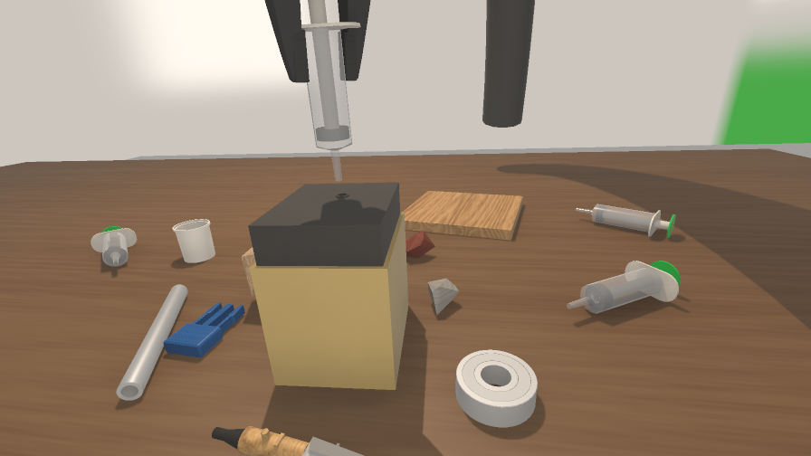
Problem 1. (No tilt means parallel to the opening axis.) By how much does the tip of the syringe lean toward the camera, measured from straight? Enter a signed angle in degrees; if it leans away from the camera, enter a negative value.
-3.0°
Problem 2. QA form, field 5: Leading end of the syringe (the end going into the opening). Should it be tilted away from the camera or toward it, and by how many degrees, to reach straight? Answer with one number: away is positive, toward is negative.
-3.0°
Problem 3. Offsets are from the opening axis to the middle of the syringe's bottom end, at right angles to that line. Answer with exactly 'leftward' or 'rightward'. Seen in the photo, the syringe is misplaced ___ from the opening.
leftward
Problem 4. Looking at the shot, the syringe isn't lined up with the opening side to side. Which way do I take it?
Right
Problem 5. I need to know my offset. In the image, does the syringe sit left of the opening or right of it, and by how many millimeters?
Left of it, 1.2 mm
